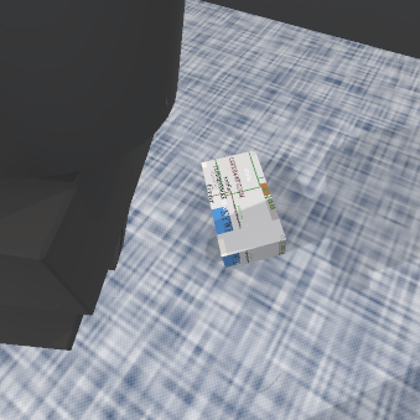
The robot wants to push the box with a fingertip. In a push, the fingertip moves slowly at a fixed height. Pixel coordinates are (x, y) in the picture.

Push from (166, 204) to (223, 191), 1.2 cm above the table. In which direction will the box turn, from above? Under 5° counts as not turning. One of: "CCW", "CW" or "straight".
CW

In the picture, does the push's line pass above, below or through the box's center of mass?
Above it

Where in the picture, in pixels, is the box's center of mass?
(241, 206)
